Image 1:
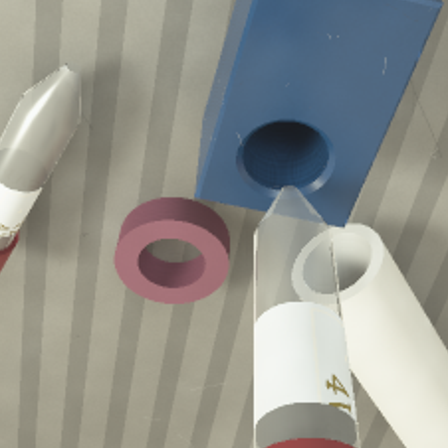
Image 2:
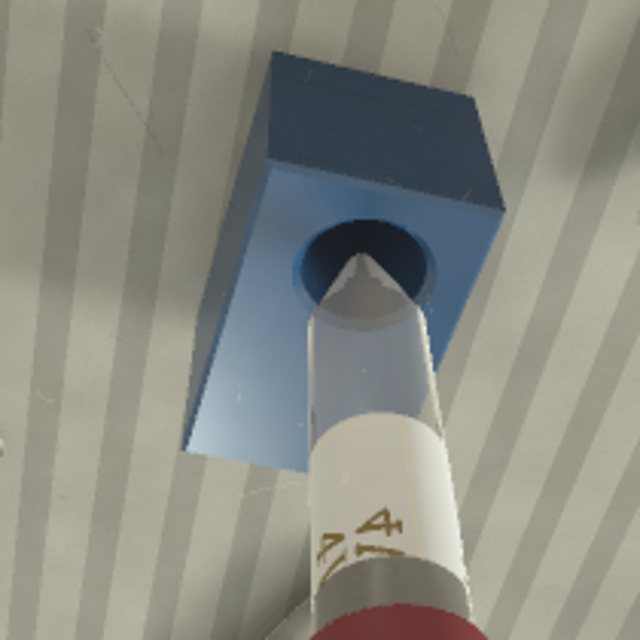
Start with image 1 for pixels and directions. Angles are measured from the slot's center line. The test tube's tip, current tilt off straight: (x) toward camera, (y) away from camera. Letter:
x

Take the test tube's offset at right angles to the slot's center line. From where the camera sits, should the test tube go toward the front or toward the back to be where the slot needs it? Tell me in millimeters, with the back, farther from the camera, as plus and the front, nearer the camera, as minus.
-5.9 mm

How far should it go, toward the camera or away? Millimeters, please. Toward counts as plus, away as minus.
+5.9 mm

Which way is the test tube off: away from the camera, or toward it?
away
